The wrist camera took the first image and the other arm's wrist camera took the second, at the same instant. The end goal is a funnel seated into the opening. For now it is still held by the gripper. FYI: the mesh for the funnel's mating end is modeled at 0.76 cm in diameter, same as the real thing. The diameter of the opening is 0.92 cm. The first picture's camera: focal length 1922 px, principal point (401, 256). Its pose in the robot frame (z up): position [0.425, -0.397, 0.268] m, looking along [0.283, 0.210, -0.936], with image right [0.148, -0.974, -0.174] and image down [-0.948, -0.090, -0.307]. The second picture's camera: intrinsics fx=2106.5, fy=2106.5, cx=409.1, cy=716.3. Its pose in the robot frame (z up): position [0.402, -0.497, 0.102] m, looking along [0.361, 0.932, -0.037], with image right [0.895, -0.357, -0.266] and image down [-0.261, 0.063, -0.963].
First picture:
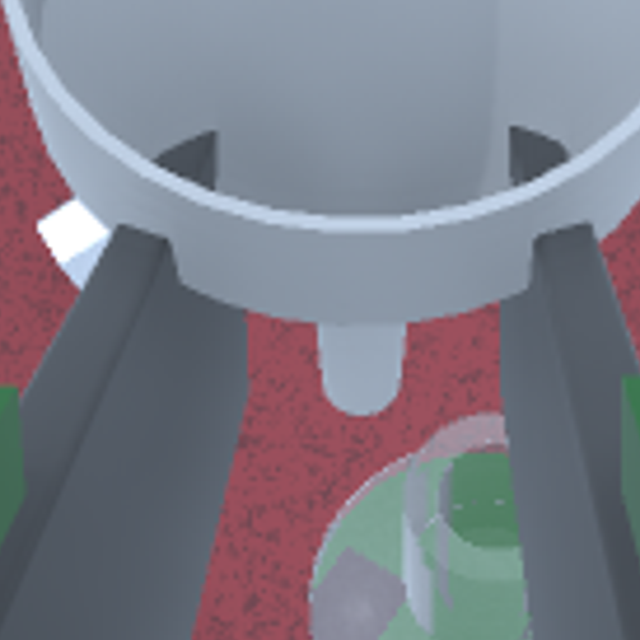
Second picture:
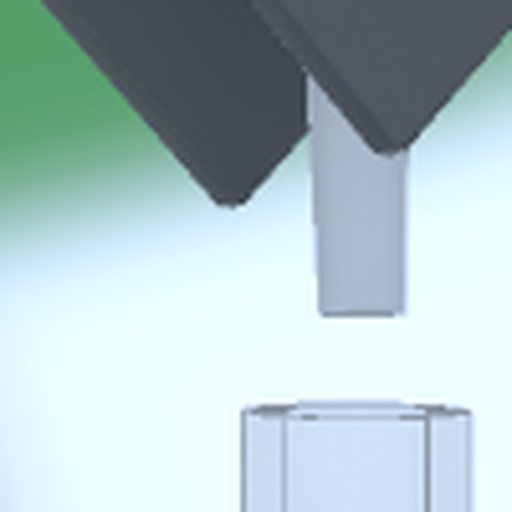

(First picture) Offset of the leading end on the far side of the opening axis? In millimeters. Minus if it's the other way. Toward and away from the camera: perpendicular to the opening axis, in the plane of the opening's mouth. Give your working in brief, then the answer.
The first picture: leading end at (361, 379), opening at (494, 495)
The second picture: leading end at (362, 314), opening at (357, 411)
Let g be the gap along the axis, d the offset away from the first picture's camera, and s the offset to the right in the first picture
s ≈ -10.7 mm
In the first picture it looks 8.1 mm out along the axis: 0.4 g + 0.91 d + 0.08 s = 8.1
In the second picture it looks 6.6 mm out along the axis: 1.0 g - 0.04 d + 0.07 s = 6.6
Solving: g = 7.6 mm, d = 6.5 mm
So: 6.5
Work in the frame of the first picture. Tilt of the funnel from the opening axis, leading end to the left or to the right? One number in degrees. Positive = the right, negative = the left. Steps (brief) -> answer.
Leading end at (361, 379)
30 mm back along its center line: (360, 184)
If it were straight, that would be at (349, 169)
The difference has a component of 11.7 px to the right
At about 15.4 px/mm, that's 11.7 / 15.4 = 0.8 mm
Its back end leans asin(0.8 / 30) = 2° that way, so its leading end points to the left
So: -2
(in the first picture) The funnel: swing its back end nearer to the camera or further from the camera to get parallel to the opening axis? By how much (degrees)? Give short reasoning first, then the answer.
Leading end at (361, 379)
30 mm back along its center line: (360, 184)
If it were straight, that would be at (349, 169)
The difference has a component of 14.3 px nearer to the camera
At about 12.92 px/mm, that's 14.3 / 12.92 = 1.1 mm
Its back end leans asin(1.1 / 30) = 2° that way, so its leading end points further from the camera
So: further, 2 degrees
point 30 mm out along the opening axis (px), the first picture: (510, 314)
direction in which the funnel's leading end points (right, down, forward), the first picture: [-0.02, 0.48, 0.88]
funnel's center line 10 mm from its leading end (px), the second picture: (359, 165)
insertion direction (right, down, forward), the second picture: [0.00, 1.00, 0.07]
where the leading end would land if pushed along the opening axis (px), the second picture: (361, 425)
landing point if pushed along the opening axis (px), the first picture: (363, 422)
